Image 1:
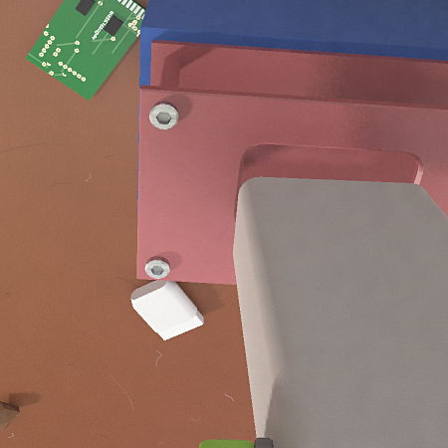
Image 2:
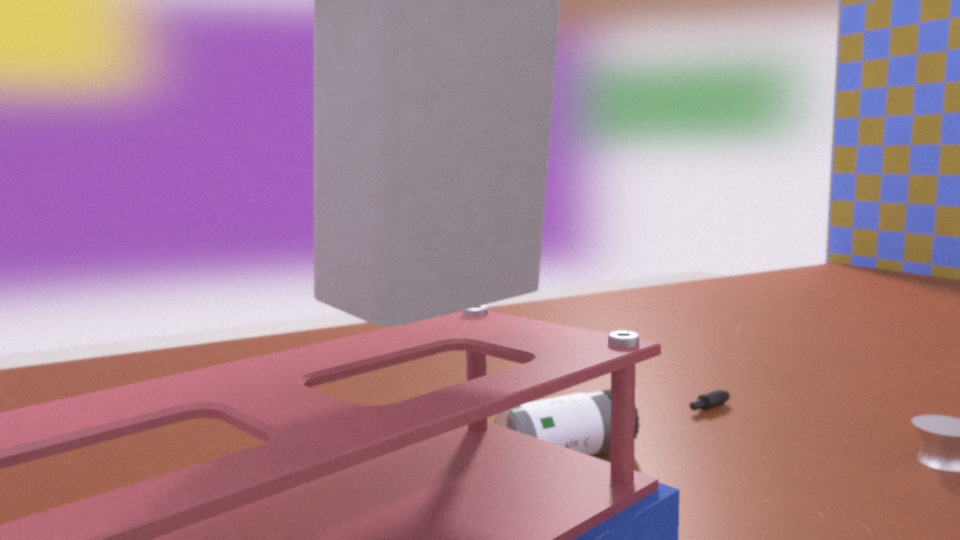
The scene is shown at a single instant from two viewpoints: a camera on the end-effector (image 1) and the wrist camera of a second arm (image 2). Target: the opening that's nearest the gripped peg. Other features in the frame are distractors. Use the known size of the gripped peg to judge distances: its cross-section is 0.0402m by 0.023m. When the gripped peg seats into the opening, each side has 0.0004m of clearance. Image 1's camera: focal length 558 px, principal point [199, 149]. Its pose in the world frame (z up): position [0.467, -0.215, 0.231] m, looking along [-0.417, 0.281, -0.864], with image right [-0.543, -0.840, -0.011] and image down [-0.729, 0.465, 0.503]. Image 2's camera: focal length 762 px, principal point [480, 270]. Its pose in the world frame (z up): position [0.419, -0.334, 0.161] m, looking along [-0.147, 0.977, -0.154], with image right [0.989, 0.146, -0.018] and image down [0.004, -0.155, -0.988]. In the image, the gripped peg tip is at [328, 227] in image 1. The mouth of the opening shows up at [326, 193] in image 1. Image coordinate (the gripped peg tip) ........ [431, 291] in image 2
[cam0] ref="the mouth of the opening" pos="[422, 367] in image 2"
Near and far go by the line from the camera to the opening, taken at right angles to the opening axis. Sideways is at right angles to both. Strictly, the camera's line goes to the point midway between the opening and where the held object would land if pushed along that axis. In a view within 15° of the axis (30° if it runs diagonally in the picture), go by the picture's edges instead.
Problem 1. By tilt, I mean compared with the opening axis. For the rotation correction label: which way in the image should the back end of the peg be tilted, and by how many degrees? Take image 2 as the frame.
Left, 4°
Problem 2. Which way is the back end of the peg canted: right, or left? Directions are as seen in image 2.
It's canted right.
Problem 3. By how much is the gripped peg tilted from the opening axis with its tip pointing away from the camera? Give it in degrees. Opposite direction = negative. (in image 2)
+6
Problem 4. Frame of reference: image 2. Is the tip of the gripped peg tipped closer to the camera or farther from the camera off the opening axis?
Farther
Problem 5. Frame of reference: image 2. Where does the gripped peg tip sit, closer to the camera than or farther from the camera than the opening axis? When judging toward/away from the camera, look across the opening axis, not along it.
Farther
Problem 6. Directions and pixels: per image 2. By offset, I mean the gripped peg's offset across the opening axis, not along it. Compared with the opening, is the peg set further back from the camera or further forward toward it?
Further back
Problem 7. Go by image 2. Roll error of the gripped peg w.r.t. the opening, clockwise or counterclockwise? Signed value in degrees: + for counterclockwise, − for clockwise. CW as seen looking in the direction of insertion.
+1
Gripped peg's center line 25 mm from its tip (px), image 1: [361, 302]
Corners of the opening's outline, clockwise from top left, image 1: [246, 144], [424, 156], [398, 237], [235, 227]
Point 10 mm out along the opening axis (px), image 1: [334, 218]
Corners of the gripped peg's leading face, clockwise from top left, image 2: [304, 295], [465, 264], [547, 288], [385, 329]
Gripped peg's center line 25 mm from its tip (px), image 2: [436, 158]
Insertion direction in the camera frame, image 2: [0.02, 0.99, 0.15]
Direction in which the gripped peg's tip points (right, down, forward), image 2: [-0.05, 0.97, 0.25]
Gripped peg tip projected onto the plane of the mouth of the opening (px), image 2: [433, 365]
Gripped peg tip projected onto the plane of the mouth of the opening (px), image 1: [317, 190]
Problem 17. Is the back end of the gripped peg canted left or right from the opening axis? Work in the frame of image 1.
Right
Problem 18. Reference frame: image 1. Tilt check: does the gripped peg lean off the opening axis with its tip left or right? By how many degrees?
4 degrees left
